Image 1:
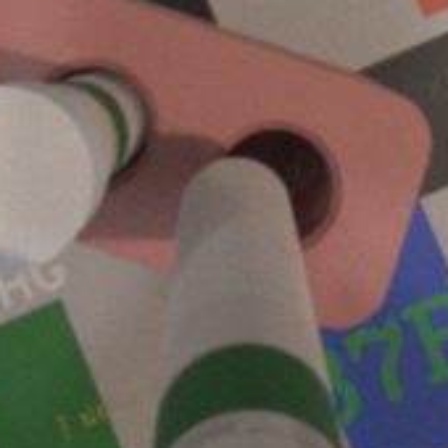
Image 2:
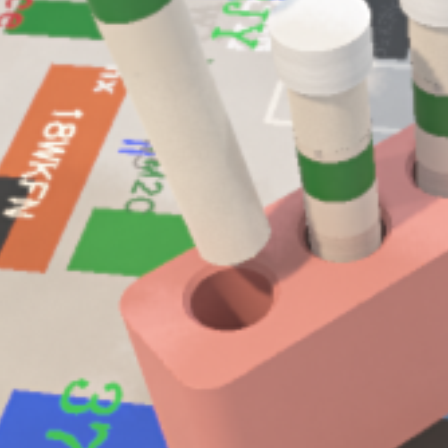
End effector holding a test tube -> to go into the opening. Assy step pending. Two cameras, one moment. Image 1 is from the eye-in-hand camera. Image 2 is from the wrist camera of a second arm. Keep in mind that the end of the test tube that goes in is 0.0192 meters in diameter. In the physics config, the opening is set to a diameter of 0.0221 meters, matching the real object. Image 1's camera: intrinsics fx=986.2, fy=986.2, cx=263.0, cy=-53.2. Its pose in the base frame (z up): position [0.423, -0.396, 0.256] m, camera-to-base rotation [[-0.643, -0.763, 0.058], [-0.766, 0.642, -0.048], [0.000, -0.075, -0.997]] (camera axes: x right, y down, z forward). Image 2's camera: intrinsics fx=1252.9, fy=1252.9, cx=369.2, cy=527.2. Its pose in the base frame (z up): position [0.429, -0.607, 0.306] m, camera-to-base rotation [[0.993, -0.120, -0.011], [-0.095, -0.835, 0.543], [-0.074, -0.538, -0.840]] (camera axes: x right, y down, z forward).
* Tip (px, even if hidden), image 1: (235, 209)
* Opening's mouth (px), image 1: (274, 189)
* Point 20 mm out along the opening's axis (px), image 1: (275, 209)
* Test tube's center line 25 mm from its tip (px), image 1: (238, 266)
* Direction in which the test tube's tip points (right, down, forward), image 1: [-0.05, -0.07, 1.00]
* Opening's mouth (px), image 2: (231, 294)
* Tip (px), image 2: (235, 241)
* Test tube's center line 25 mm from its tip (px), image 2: (203, 162)
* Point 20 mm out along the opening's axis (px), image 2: (217, 237)
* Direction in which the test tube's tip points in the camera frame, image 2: [0.22, 0.56, 0.80]
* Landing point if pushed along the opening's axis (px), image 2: (242, 274)
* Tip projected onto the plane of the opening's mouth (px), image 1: (237, 197)

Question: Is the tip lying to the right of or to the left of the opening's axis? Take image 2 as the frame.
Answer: Right

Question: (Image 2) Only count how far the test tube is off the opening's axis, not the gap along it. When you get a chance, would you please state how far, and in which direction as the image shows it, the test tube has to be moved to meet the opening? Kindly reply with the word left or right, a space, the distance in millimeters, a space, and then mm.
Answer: left 4.1 mm

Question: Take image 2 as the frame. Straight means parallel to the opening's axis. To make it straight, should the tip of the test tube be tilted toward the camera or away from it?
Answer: The tip should be tilted 5° away from the camera.

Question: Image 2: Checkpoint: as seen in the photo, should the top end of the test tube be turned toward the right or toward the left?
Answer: right

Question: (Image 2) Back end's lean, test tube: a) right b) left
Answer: b

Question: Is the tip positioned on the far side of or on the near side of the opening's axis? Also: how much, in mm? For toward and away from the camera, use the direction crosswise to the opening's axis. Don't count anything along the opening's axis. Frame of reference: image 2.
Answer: 5.9 mm to the far side

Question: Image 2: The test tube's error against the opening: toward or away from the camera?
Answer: Away

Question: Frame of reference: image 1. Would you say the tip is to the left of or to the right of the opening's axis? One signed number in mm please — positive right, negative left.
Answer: -7.0

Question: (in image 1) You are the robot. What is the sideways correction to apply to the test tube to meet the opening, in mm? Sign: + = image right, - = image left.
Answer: +7.0 mm
